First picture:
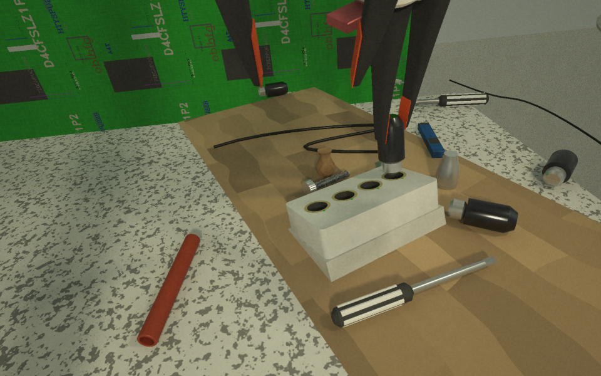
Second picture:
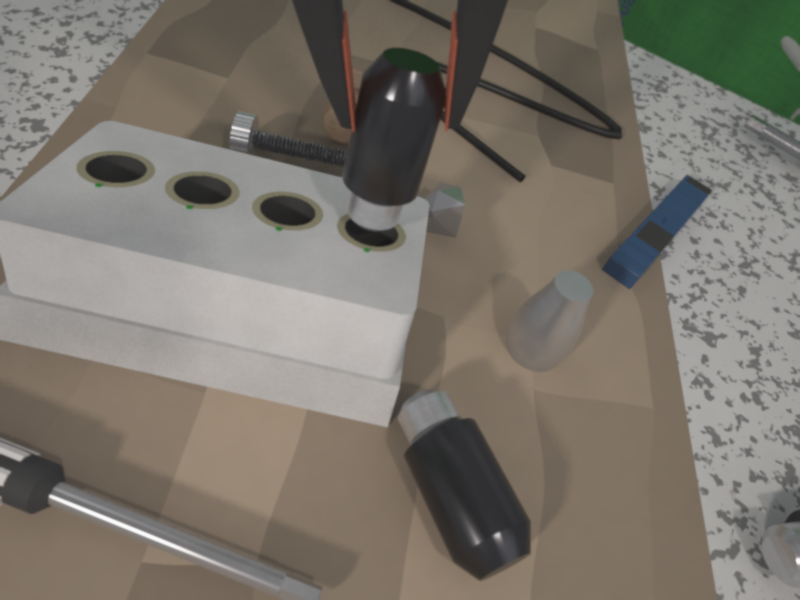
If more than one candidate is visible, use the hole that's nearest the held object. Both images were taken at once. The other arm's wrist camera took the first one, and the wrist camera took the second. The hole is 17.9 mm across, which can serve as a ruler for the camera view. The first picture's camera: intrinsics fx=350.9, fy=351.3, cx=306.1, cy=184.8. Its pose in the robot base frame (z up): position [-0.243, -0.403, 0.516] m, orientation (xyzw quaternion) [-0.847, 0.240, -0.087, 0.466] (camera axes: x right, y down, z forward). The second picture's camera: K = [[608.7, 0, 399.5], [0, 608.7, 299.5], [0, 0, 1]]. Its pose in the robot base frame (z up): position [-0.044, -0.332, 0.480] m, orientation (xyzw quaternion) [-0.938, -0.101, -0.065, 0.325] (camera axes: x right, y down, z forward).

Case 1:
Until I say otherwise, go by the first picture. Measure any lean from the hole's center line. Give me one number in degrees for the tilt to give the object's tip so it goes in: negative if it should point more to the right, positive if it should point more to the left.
-3°
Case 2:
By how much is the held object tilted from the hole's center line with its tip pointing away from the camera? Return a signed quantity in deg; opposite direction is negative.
1
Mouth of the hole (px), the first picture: [393, 175]
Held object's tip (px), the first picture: [392, 172]
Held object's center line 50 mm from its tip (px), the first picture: [389, 119]
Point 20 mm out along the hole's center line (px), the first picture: [391, 155]
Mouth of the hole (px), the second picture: [371, 230]
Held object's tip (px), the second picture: [371, 219]
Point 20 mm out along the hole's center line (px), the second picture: [383, 176]
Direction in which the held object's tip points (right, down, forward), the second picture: [-0.23, 0.72, 0.65]
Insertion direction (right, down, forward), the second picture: [-0.22, 0.75, 0.62]
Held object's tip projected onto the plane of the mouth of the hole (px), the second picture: [369, 229]
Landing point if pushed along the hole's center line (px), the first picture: [392, 175]
